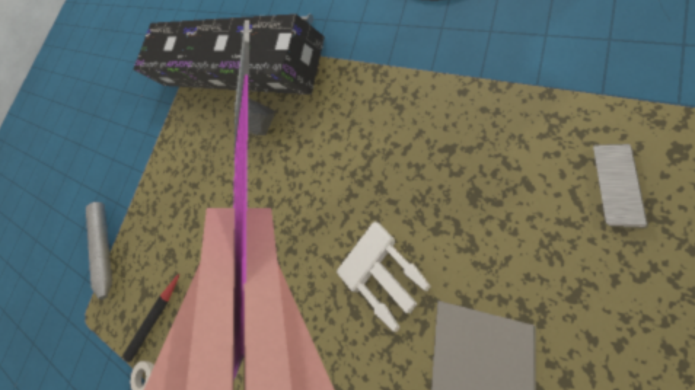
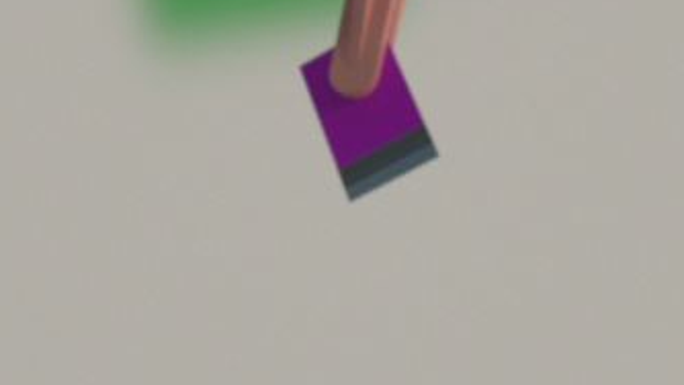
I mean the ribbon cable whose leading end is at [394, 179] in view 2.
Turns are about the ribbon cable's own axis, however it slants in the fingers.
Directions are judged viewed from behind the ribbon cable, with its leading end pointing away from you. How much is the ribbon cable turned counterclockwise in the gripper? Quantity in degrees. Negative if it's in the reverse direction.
-3
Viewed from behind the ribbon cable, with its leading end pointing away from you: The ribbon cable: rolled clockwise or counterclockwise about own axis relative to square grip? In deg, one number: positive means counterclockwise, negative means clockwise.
-3
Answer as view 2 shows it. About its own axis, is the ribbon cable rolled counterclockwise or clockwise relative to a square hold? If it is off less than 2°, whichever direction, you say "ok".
Counterclockwise
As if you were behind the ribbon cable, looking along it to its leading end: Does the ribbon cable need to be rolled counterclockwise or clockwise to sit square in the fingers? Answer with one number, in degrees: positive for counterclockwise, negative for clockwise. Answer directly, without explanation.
3
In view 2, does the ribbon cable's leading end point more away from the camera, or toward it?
Toward
